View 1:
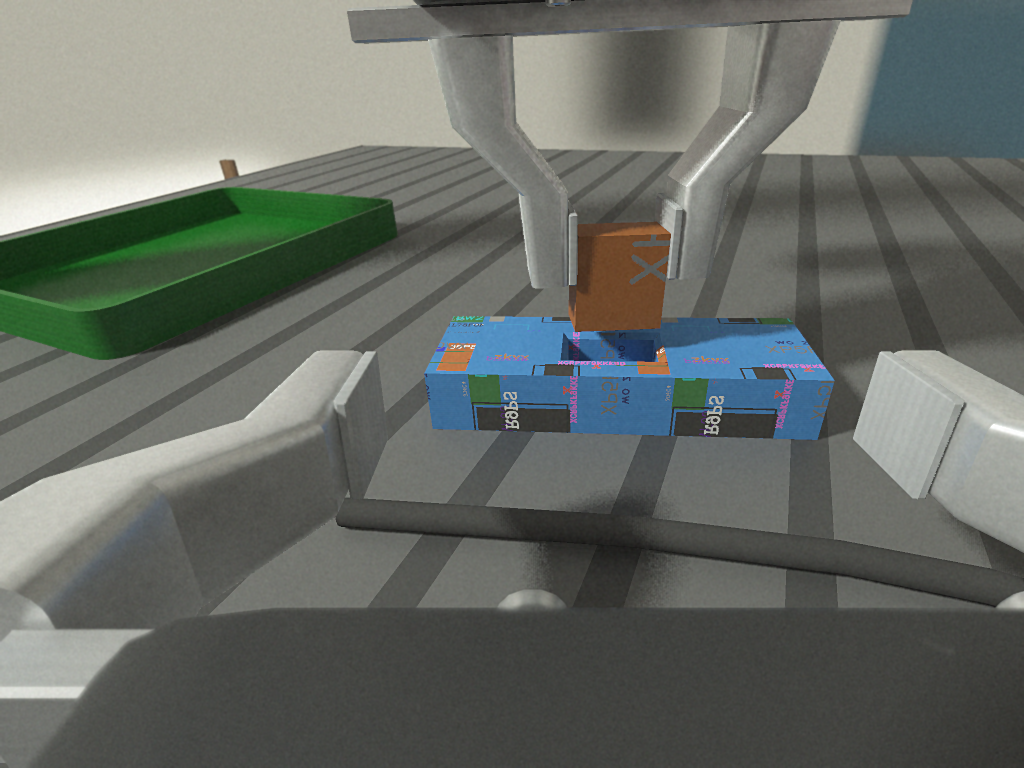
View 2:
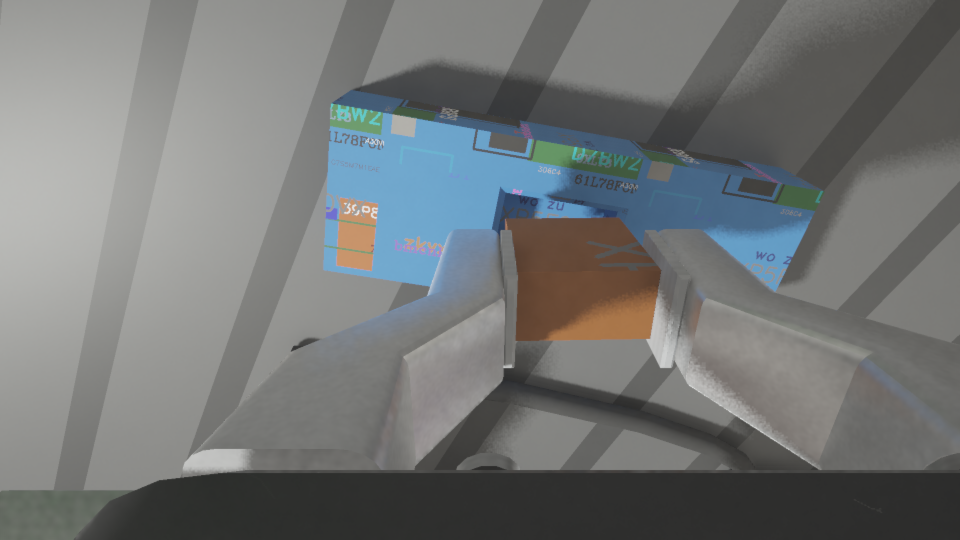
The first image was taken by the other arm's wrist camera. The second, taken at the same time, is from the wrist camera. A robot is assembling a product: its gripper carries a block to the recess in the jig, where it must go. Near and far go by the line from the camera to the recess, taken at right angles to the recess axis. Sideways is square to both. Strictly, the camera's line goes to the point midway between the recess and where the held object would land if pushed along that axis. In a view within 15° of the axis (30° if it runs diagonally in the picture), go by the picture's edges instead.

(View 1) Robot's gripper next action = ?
Swing the block's back end 2° towards the camera, pivoting on its leading end. Twist it 10° clockwise, as seen from its back end. Then guide it straight in.
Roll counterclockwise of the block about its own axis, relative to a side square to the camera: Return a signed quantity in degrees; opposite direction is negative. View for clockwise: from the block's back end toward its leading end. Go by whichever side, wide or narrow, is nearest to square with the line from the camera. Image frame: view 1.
13
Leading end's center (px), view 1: (612, 321)
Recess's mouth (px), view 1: (611, 346)
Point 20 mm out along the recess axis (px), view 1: (614, 280)
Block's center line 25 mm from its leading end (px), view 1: (619, 231)
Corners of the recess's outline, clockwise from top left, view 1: (568, 334), (654, 335), (659, 359), (566, 357)
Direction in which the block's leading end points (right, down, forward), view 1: [0.01, 0.87, 0.50]
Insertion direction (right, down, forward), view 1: [0.04, 0.85, 0.53]
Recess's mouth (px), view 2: (555, 236)
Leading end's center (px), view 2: (560, 247)
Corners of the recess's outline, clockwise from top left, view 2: (506, 194), (619, 214), (600, 274), (493, 257)
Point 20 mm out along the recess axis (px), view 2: (568, 277)
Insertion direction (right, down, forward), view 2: [0.00, -0.45, 0.89]
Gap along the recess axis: 8 mm
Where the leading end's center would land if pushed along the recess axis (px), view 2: (555, 233)
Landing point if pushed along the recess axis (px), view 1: (611, 345)
